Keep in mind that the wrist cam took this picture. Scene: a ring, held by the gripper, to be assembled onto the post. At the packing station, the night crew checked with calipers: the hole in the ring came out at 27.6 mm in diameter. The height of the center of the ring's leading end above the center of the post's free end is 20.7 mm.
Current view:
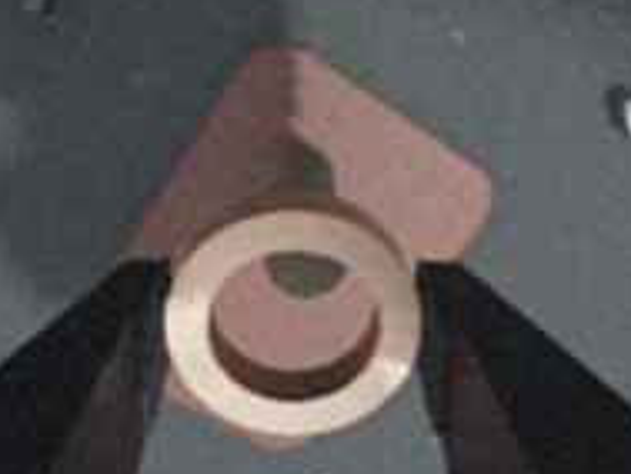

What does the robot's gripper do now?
It's lined up and straight, so slide it straight on.
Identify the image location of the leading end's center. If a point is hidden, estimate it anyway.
[293, 300]
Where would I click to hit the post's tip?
[306, 261]
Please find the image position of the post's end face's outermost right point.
[348, 260]
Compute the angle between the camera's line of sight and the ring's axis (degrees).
27 degrees
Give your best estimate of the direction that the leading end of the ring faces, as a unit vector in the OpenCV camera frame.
[-0.02, -0.30, 0.95]
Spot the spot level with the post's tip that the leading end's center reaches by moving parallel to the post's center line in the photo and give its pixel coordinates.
[293, 251]
